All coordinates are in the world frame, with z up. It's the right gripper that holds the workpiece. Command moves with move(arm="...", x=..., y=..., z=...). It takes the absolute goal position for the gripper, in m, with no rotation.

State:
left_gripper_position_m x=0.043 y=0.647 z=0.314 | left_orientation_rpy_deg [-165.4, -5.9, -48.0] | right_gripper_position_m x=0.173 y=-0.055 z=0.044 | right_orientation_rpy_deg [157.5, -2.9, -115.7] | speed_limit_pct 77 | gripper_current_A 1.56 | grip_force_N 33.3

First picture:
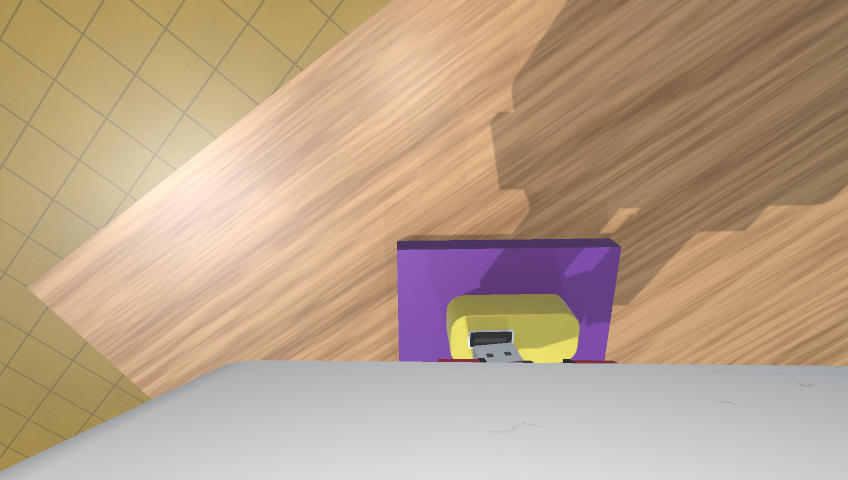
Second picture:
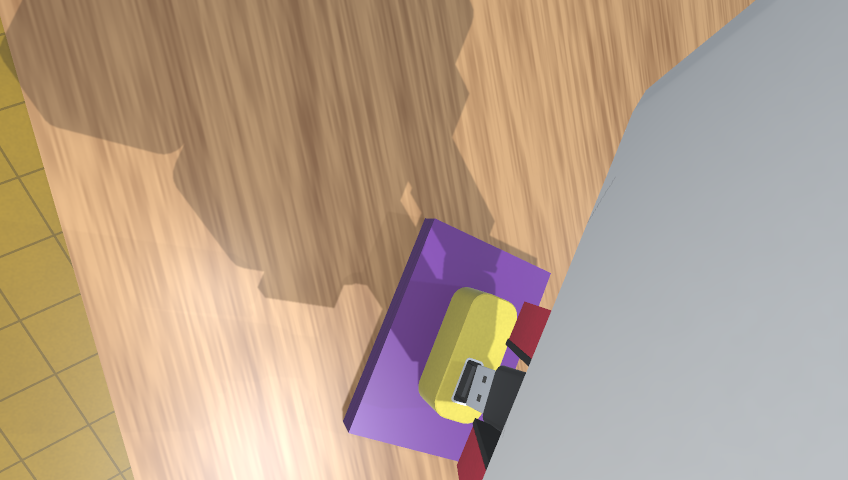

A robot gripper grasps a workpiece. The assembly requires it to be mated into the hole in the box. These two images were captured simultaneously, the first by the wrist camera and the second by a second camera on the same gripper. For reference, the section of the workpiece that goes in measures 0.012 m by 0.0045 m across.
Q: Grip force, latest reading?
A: 33.3 N
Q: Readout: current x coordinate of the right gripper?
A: 0.173 m
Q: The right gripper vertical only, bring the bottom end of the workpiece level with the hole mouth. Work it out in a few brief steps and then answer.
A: Now at x=0.173 y=-0.055 z=0.044
Move by x=0.000 y=0.000 z=-0.003
x: 0.173 + 0.000 = 0.173
y: -0.055 + 0.000 = -0.055
z: 0.044 - 0.003 = 0.041
Final answer: move(arm="right", x=0.173, y=-0.055, z=0.041)
